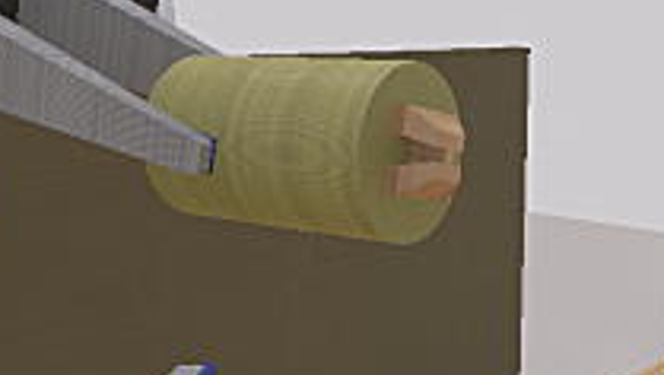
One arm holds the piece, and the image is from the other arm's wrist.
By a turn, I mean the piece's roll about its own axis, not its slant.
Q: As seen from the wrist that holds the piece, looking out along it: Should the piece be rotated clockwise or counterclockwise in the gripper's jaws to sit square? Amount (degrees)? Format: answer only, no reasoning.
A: Clockwise, 12°
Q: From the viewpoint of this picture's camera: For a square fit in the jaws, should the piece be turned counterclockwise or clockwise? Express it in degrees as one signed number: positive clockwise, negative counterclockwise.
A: -12
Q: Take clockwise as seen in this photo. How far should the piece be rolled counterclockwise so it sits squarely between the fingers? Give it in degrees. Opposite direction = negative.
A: 12
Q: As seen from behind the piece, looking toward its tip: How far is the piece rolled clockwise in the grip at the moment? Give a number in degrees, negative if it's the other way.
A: -12
